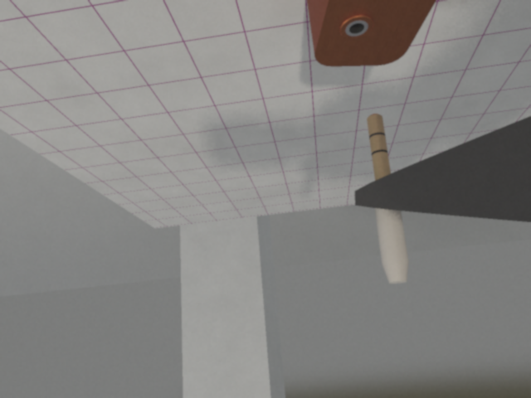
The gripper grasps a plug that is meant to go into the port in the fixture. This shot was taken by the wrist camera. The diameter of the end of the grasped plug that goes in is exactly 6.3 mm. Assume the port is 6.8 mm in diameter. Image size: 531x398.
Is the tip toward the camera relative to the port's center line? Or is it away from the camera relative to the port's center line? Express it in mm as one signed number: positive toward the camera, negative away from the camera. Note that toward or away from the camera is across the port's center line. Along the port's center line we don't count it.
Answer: 1

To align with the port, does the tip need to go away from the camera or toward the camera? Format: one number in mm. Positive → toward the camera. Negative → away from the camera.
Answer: -1

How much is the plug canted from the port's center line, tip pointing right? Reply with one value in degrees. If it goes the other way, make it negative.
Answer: 2

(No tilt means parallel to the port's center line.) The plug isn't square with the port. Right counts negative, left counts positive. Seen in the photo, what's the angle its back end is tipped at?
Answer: 2°

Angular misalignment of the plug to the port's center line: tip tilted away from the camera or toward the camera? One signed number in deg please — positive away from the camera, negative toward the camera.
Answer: 1

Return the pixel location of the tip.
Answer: (374, 116)

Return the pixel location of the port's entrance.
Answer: (356, 28)

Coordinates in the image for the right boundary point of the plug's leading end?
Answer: (379, 115)

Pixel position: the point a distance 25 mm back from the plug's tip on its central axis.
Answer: (382, 172)

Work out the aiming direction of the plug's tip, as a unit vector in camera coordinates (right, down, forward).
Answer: [-0.05, -0.94, 0.33]

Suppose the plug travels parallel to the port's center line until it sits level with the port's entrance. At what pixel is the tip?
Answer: (357, 26)
